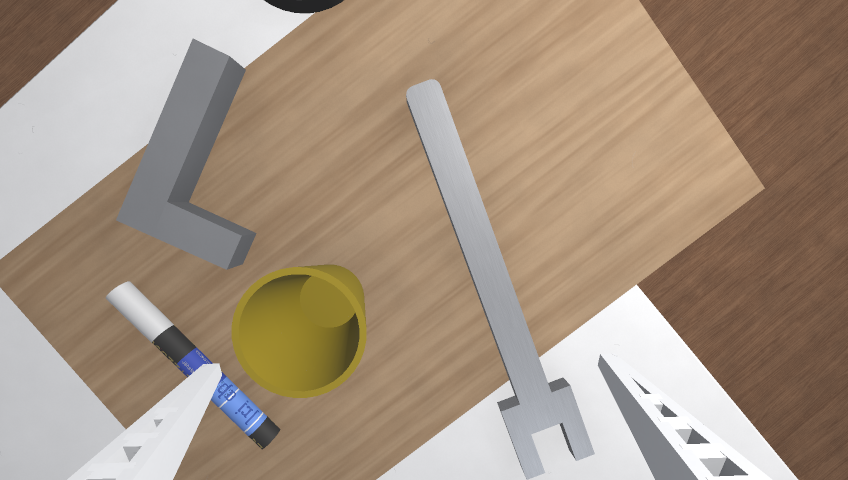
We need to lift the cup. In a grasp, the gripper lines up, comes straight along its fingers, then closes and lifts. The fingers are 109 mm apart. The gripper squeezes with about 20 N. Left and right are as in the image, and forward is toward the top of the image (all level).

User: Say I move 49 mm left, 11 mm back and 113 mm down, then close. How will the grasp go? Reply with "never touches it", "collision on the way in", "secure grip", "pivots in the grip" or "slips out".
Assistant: secure grip

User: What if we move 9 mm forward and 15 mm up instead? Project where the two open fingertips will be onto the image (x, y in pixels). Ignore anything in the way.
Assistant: (191, 358) and (626, 347)

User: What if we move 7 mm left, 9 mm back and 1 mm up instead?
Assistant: (194, 400) and (575, 389)
